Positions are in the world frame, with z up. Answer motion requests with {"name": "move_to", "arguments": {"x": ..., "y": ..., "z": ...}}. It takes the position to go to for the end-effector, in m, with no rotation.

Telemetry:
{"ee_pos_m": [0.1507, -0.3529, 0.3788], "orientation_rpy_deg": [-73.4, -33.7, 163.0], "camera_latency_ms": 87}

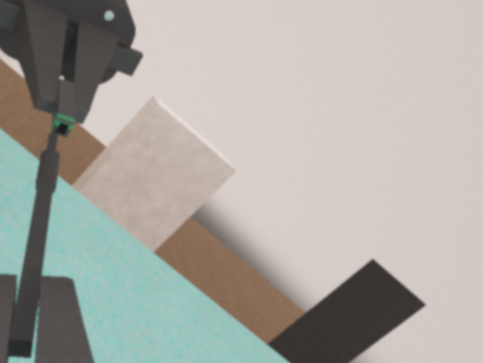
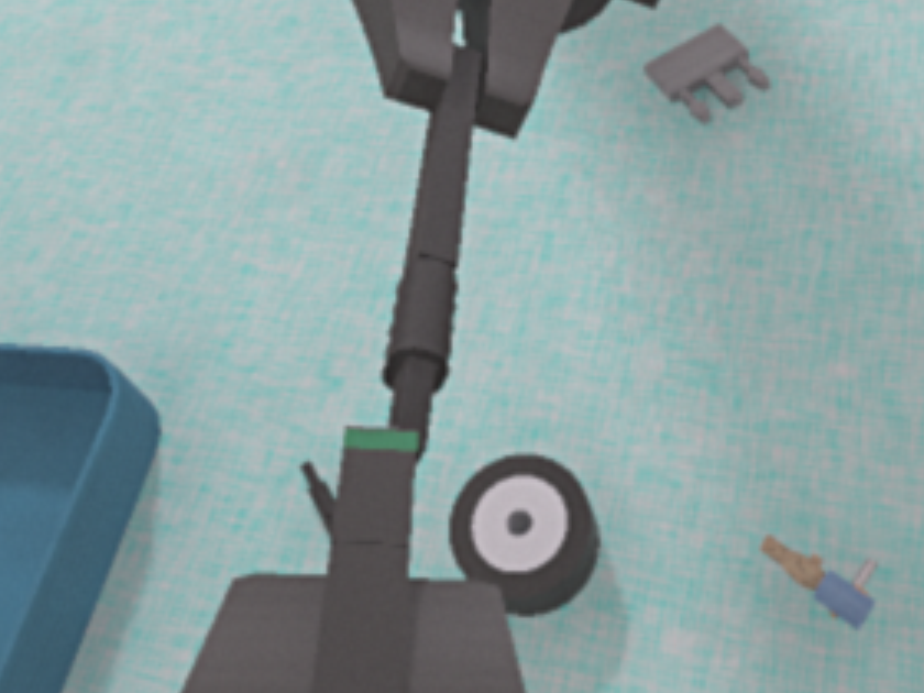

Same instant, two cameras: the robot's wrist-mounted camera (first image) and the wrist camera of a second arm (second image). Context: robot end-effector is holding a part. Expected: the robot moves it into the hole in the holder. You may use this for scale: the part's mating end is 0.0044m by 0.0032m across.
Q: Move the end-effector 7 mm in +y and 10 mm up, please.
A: {"name": "move_to", "arguments": {"x": 0.1507, "y": -0.3459, "z": 0.3888}}
